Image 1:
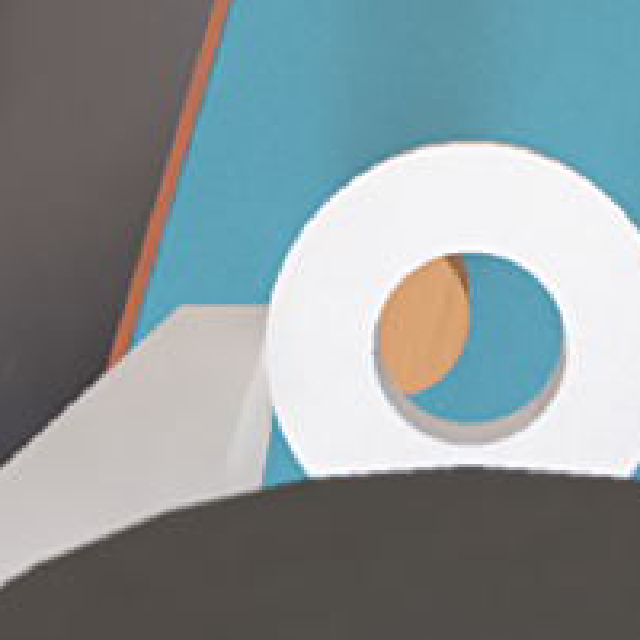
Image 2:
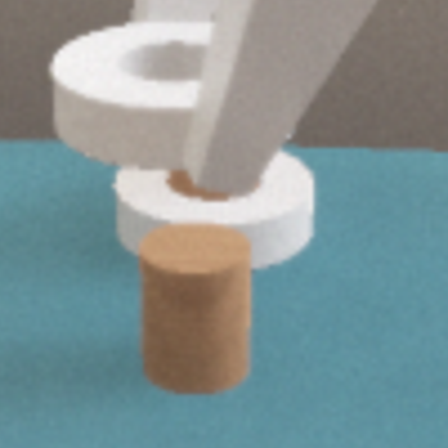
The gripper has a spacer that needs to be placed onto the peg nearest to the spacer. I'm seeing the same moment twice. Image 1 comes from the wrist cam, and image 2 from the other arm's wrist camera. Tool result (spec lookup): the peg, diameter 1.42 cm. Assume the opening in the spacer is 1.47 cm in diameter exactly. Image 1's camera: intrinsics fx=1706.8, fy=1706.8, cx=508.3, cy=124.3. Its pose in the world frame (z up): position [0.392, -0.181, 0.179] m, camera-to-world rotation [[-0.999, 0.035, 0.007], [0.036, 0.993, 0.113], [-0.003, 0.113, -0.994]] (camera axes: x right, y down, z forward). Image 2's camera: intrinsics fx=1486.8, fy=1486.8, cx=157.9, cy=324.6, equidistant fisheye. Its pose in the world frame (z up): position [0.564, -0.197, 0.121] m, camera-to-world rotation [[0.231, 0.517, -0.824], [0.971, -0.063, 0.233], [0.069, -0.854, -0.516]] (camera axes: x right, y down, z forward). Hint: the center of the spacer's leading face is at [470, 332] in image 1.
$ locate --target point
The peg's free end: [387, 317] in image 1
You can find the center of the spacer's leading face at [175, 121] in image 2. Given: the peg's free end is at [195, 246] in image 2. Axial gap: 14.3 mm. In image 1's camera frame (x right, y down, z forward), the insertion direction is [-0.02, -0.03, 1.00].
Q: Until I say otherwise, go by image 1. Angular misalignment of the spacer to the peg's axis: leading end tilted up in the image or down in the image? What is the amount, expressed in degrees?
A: 0 degrees
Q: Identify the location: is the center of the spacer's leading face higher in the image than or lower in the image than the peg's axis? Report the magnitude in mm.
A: higher, 0.8 mm
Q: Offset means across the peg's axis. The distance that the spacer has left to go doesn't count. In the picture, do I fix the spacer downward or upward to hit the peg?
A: Fix it downward in the picture.
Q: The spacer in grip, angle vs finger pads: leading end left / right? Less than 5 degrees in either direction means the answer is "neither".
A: neither
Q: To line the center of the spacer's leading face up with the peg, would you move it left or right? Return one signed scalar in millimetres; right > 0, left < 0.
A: -7.3
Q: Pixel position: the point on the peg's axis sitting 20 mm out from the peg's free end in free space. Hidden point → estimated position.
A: [374, 354]
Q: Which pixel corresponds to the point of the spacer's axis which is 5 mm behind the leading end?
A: [470, 342]
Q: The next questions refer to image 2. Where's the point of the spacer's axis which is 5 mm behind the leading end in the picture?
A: [175, 85]
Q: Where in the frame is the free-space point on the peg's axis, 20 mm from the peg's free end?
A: [194, 100]
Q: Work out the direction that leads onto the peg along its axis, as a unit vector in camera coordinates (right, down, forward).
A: [0.02, 0.86, 0.51]
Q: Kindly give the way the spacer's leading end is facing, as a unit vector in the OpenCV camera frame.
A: [0.02, 0.86, 0.51]
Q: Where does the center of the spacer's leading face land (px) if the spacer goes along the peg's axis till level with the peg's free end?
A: [176, 222]
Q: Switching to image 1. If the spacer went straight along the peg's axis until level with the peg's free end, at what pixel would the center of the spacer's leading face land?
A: [470, 307]
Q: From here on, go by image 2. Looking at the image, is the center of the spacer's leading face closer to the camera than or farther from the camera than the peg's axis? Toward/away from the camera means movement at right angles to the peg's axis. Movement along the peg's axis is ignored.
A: farther
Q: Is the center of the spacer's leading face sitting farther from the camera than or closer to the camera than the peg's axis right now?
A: farther
